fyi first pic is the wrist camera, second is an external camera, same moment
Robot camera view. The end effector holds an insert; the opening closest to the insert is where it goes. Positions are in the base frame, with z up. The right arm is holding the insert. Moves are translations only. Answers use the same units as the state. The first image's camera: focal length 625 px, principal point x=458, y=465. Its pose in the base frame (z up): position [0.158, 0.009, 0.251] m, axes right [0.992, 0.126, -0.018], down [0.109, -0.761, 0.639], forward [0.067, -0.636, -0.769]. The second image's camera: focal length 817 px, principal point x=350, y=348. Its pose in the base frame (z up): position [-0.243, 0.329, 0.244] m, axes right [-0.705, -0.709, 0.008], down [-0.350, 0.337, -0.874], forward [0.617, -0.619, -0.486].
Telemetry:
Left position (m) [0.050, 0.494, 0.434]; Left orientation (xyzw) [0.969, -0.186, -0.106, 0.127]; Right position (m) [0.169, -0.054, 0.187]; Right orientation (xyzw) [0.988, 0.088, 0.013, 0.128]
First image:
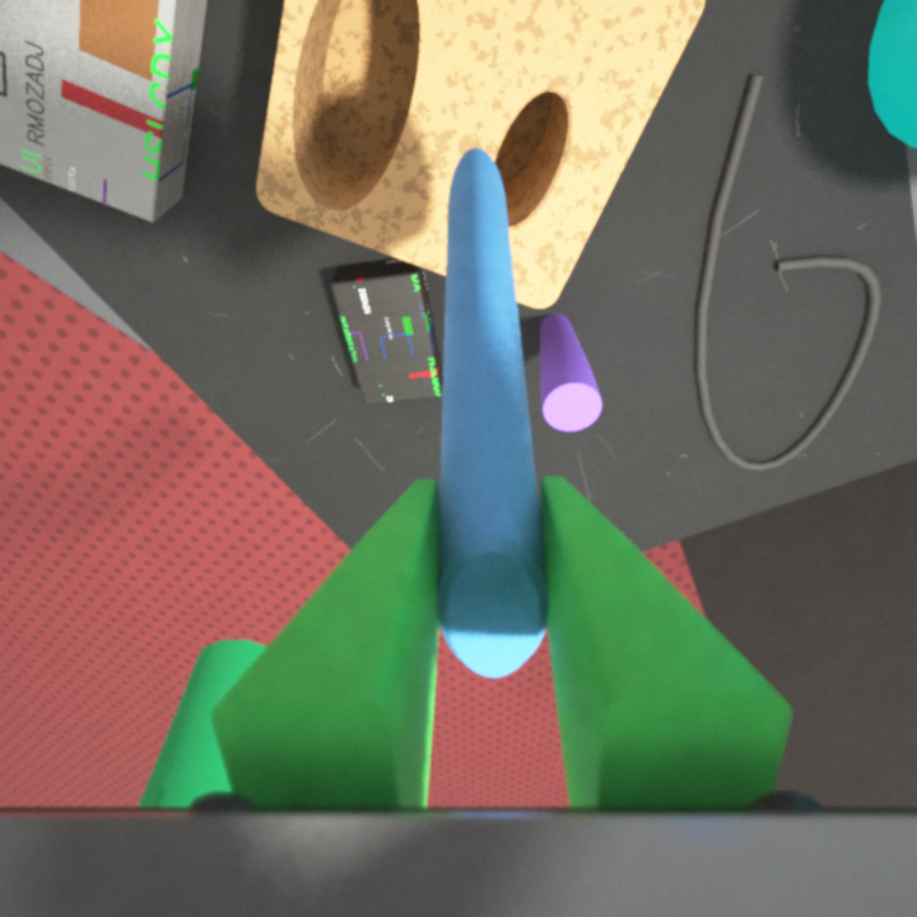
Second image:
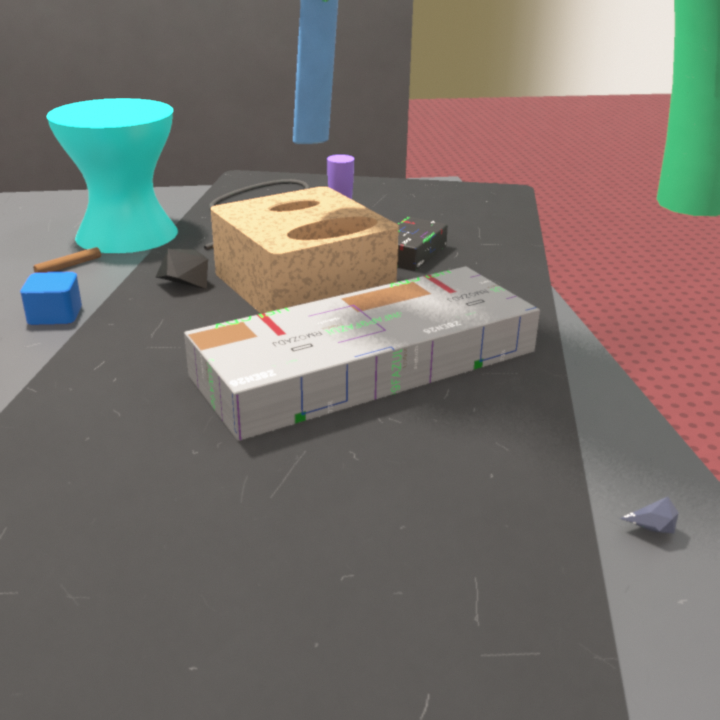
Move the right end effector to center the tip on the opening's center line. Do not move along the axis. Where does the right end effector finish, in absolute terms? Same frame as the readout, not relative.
[0.184, -0.051, 0.187]

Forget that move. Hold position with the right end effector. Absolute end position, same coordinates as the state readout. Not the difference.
[0.169, -0.054, 0.187]
